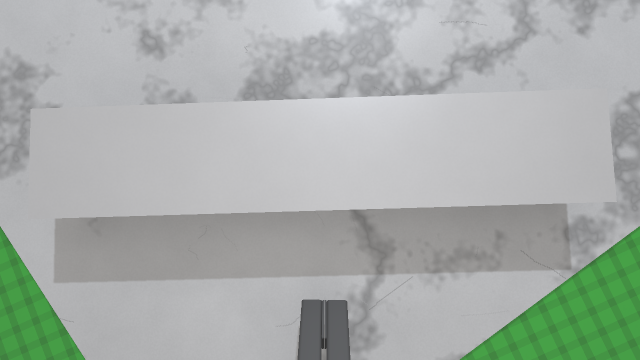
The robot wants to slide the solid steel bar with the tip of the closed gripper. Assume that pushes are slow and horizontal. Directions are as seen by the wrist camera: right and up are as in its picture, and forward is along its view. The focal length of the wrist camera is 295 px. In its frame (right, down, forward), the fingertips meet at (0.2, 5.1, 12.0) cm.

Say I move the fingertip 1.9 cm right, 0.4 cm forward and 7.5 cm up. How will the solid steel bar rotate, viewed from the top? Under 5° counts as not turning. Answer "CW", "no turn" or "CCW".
CCW
